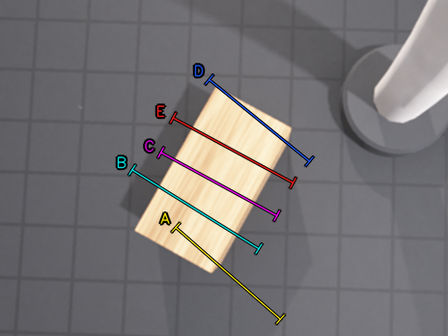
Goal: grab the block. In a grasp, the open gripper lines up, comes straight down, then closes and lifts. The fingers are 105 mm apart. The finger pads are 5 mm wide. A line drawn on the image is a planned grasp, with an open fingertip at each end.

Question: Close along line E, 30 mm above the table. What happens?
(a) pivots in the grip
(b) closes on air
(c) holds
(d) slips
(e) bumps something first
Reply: c
